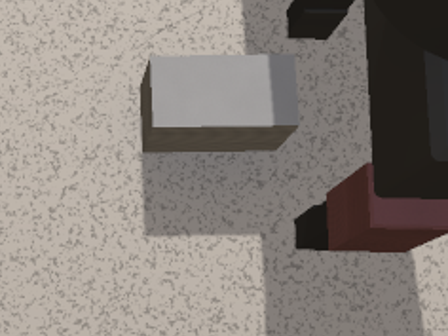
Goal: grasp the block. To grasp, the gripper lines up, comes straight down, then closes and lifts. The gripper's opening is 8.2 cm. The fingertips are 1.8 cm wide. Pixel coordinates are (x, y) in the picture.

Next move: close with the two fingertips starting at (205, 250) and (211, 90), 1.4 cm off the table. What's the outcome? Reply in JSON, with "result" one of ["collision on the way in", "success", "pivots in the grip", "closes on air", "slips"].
{"result": "collision on the way in"}
